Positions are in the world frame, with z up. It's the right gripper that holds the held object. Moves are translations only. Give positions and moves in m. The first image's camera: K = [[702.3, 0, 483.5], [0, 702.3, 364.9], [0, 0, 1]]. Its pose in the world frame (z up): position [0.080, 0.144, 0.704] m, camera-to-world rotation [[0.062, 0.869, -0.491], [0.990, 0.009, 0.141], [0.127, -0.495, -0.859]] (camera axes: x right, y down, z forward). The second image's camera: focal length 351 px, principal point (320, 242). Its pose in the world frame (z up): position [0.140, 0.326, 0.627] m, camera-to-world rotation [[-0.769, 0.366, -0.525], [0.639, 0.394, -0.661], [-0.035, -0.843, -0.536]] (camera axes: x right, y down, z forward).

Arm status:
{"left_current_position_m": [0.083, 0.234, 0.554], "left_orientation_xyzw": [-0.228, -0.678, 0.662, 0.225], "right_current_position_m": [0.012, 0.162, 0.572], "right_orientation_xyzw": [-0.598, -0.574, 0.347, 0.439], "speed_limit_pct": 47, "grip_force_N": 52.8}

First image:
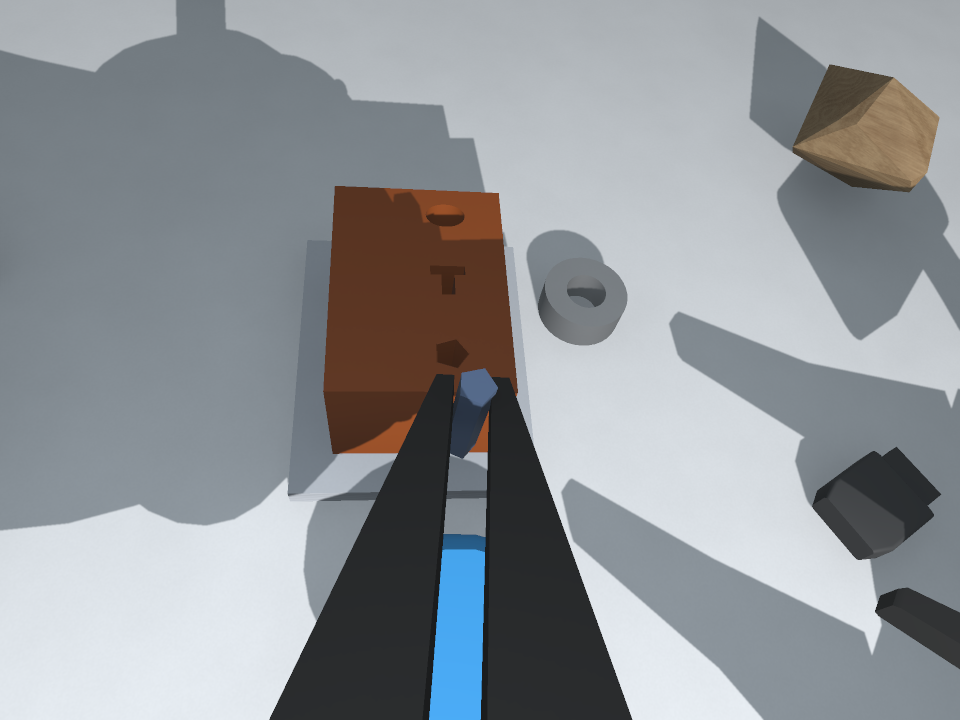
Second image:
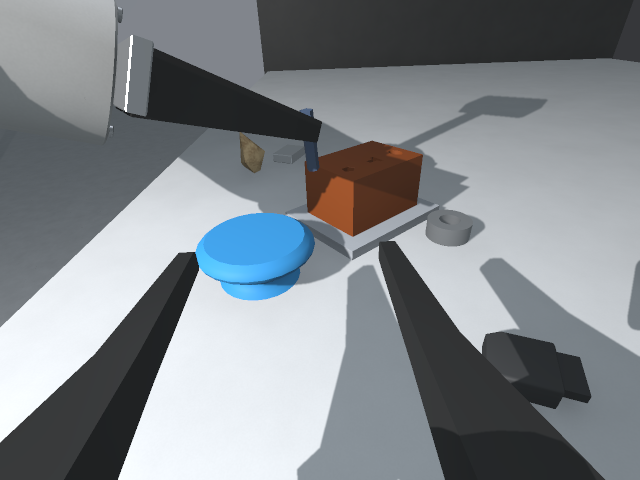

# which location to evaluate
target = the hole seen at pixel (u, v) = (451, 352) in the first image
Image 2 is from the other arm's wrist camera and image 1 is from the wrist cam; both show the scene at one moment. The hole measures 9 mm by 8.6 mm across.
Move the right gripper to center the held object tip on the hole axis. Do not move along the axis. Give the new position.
[-0.018, 0.162, 0.572]
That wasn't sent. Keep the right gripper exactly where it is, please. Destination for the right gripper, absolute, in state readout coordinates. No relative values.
[0.012, 0.162, 0.572]
